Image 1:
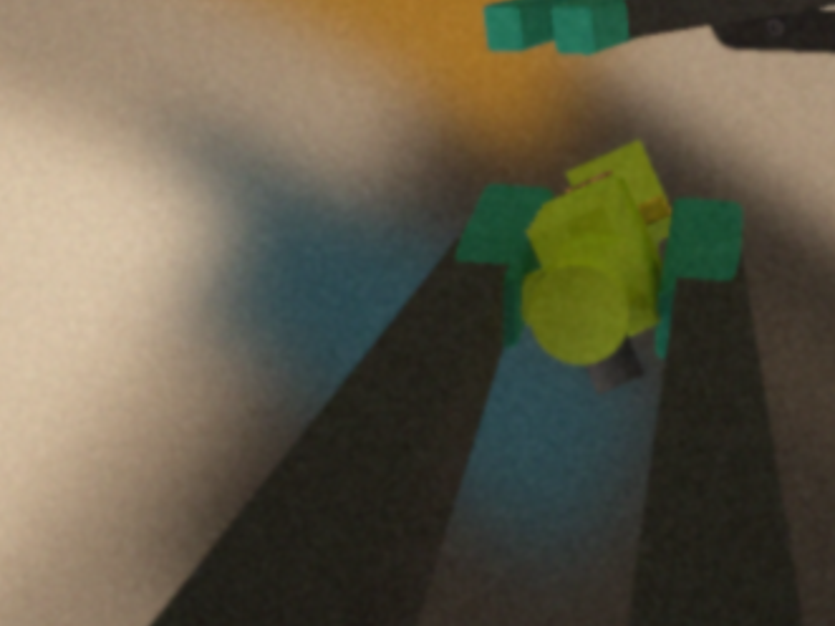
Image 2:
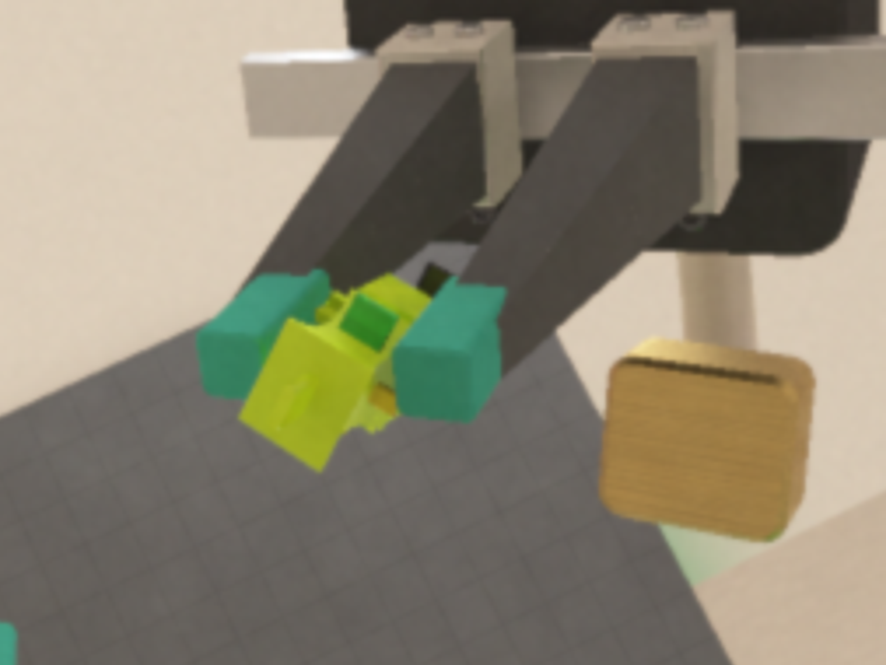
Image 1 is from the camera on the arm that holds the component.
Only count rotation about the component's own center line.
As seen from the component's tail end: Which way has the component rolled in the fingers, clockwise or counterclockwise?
Counterclockwise

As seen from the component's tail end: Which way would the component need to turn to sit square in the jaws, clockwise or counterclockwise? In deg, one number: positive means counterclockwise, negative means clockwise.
-28

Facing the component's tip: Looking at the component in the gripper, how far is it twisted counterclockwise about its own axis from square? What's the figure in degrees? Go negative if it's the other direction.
-28
